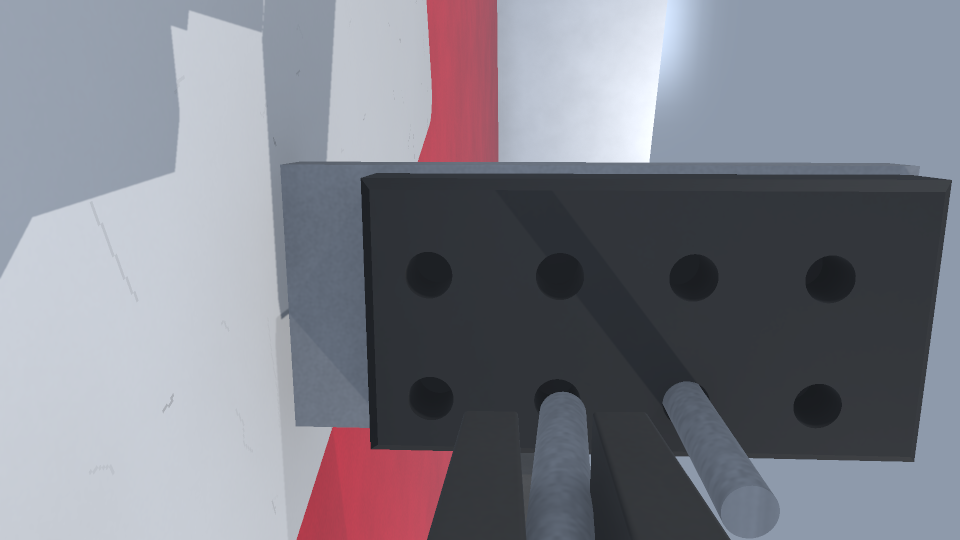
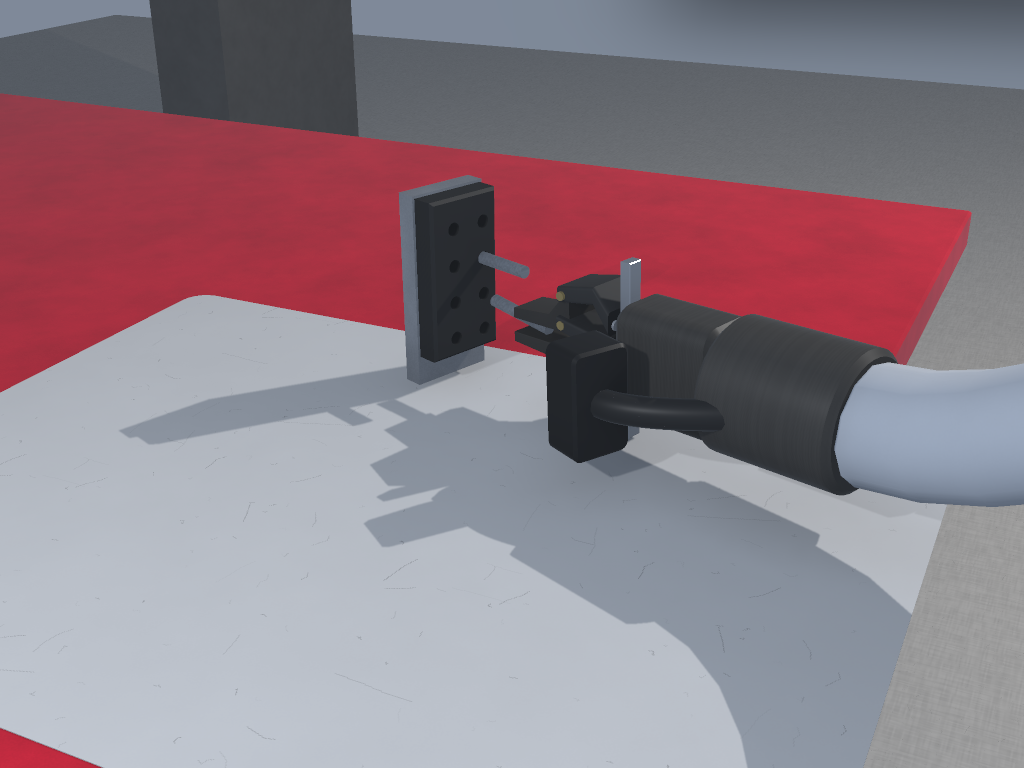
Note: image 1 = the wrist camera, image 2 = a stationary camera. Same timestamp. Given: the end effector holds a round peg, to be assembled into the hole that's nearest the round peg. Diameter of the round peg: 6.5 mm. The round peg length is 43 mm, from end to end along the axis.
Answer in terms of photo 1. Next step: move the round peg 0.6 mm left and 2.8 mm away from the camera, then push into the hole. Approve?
Not yet. Swing the round peg's tail end 3° right and 4° away from the camera, pivoting on its tip. Then make that move, and slide it straight in.
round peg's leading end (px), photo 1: (562, 414)
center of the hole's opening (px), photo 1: (557, 401)
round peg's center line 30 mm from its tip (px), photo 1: (560, 518)
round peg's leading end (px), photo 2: (495, 300)
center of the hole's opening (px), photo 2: (484, 293)
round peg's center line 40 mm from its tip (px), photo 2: (545, 326)
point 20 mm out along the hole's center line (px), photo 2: (509, 303)
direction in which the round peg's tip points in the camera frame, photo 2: [-0.64, -0.38, 0.67]
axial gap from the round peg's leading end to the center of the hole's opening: 11.9 mm
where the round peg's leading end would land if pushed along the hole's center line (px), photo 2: (480, 294)
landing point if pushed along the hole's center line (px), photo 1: (558, 383)
